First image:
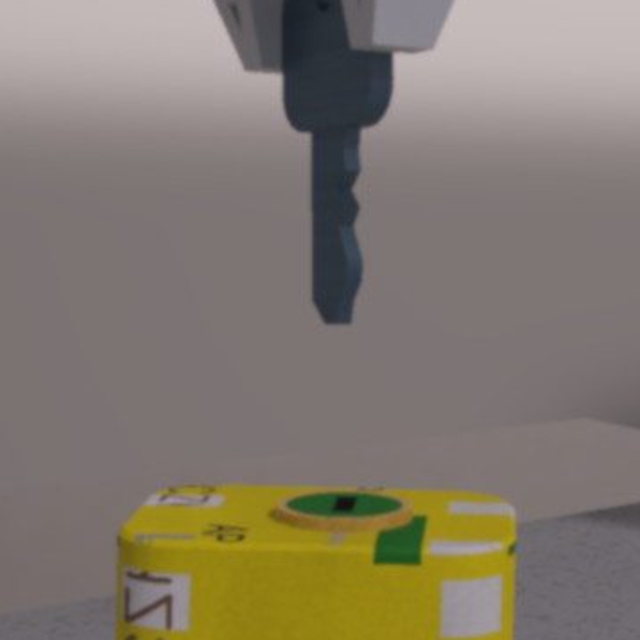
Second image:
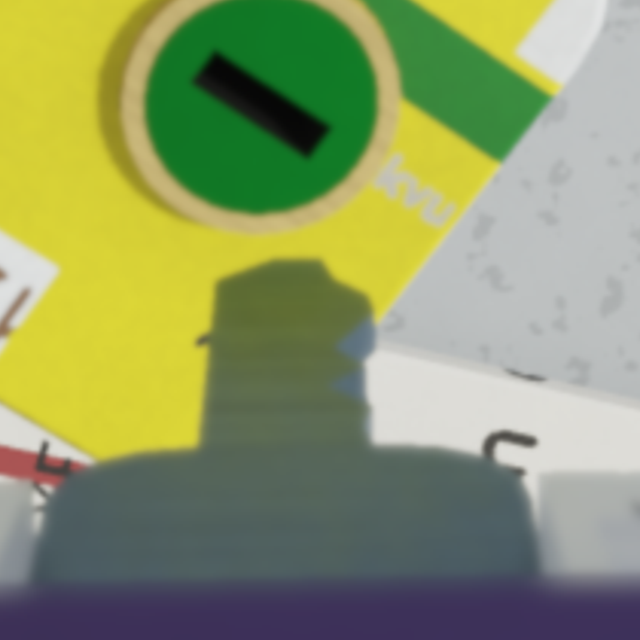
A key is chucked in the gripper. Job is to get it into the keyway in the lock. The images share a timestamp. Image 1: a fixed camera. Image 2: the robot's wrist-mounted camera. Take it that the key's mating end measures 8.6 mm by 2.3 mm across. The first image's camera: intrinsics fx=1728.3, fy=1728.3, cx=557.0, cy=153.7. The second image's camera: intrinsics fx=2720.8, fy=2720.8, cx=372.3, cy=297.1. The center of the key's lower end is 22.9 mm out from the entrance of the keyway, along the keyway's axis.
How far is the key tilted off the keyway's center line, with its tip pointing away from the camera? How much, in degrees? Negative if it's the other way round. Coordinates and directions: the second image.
2

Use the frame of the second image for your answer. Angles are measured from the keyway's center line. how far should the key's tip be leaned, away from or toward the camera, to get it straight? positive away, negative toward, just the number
-2°

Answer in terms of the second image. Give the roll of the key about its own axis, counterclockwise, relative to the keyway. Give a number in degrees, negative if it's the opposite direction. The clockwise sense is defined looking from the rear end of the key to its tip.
37

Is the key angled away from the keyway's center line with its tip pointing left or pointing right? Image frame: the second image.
right

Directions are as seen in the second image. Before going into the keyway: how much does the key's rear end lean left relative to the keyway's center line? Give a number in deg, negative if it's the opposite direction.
5

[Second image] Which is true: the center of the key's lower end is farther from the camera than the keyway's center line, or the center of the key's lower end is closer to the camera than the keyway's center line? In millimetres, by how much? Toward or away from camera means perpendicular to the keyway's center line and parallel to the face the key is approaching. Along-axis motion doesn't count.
farther, 2 mm
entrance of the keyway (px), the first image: [344, 504]
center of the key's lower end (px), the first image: [338, 324]
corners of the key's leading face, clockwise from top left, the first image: [324, 324], [340, 324], [351, 324], [335, 324]
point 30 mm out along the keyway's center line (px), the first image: [352, 267]
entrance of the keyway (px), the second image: [261, 104]
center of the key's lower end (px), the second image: [297, 277]
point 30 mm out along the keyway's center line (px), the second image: [306, 296]
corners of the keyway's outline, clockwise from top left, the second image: [214, 48], [333, 127], [308, 160], [189, 82]
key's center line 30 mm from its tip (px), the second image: [288, 533]
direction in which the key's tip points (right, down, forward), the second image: [-0.01, -0.38, 0.92]
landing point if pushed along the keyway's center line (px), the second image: [265, 133]
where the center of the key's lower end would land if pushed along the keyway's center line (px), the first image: [332, 506]
